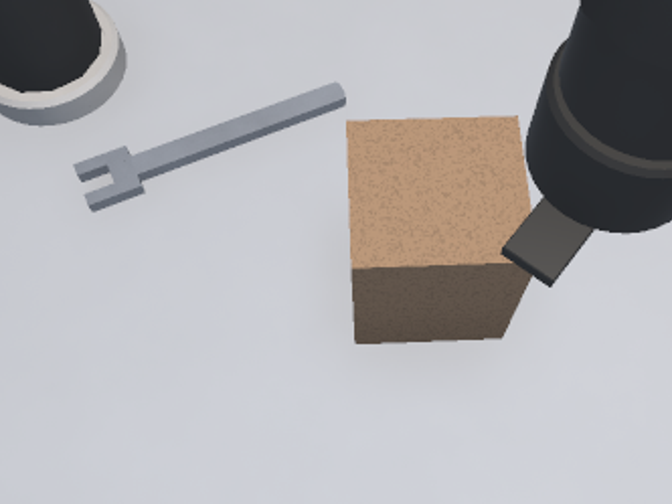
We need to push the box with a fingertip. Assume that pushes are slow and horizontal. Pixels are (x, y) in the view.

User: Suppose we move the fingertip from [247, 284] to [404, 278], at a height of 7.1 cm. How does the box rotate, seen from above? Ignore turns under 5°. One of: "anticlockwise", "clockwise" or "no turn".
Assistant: anticlockwise
